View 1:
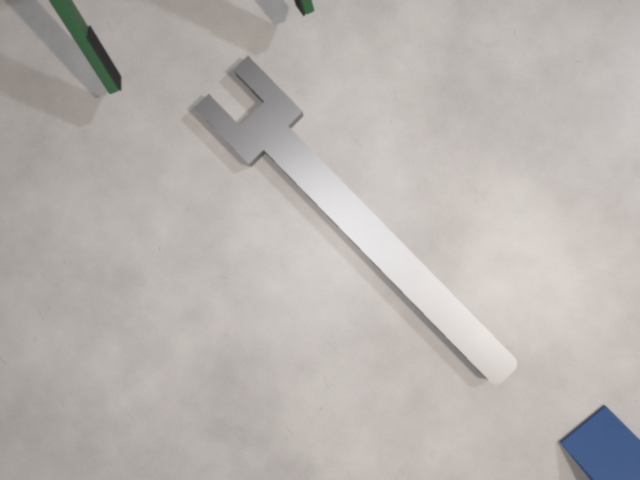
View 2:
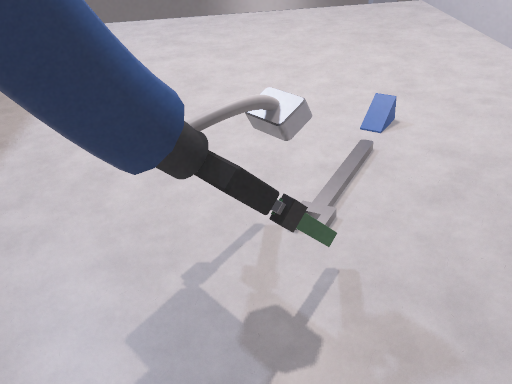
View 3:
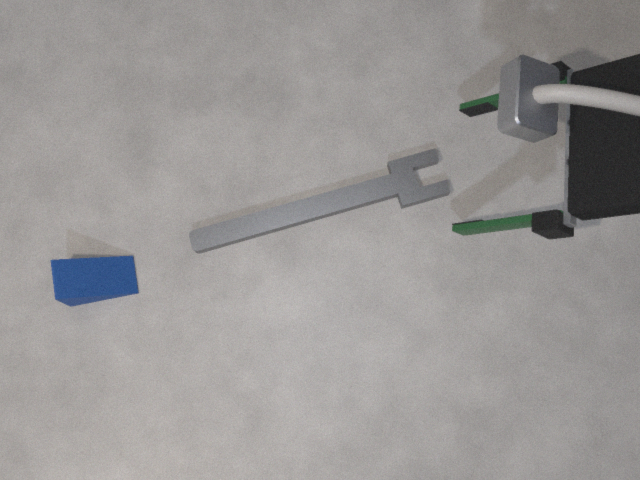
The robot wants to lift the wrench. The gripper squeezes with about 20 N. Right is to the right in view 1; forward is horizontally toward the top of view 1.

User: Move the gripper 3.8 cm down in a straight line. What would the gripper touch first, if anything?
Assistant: The table
